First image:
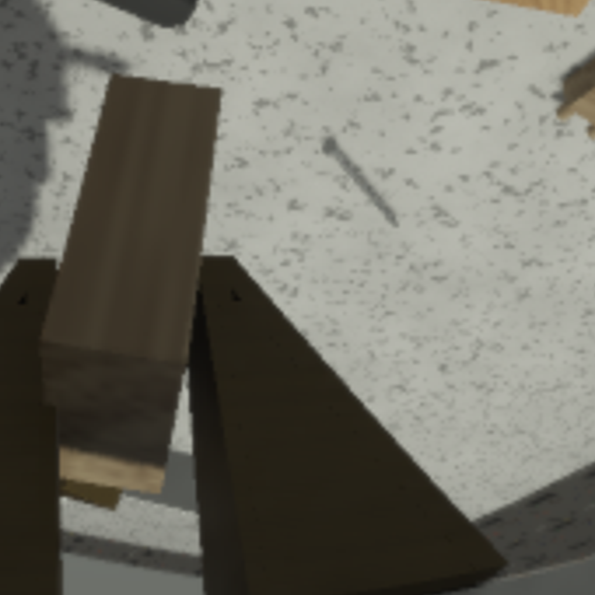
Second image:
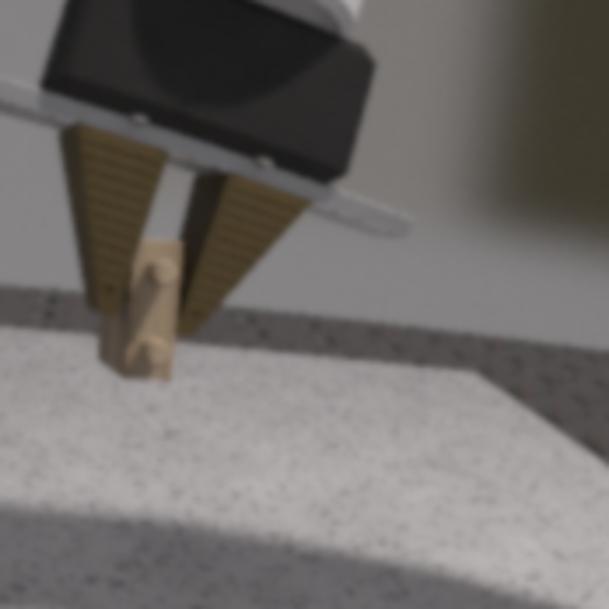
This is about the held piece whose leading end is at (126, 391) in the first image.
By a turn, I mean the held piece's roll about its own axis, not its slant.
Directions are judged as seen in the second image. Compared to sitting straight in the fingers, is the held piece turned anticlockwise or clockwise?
Anticlockwise
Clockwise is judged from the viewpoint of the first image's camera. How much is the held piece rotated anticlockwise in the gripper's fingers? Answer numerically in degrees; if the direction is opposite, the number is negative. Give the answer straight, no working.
-12
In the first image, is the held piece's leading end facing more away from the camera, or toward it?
Away
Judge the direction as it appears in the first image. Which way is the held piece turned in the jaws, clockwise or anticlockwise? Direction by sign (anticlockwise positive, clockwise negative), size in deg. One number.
-12
